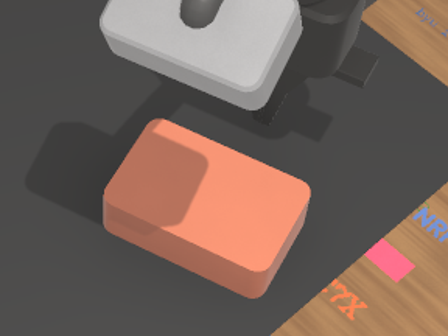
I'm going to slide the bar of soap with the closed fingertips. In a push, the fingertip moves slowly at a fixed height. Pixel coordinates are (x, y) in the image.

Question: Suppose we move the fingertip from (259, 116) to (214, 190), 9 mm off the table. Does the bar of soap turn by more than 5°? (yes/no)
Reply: no
